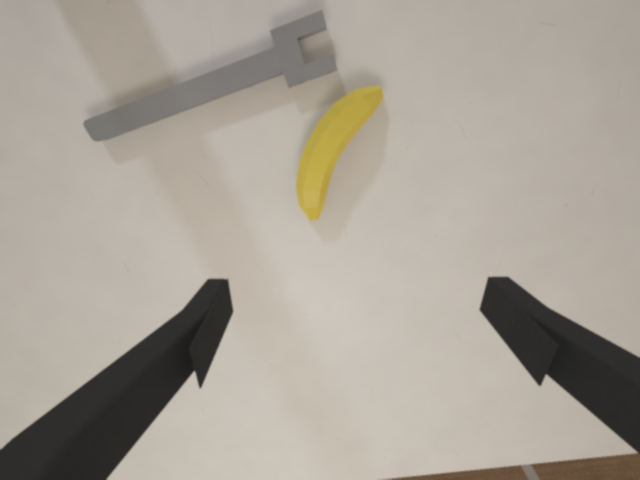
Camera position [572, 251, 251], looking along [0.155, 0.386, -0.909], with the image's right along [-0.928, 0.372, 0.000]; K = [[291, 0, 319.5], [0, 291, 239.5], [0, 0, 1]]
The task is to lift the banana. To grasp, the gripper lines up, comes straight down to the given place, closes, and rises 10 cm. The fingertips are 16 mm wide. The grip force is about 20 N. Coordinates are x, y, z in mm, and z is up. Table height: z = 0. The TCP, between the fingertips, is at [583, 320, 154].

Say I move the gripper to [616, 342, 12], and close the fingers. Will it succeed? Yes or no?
No

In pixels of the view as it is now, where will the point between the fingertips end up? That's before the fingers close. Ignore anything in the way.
[311, 230]

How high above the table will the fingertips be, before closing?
12 mm

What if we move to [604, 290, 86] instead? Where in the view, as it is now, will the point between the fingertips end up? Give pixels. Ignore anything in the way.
[294, 197]

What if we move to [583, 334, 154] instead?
[367, 319]
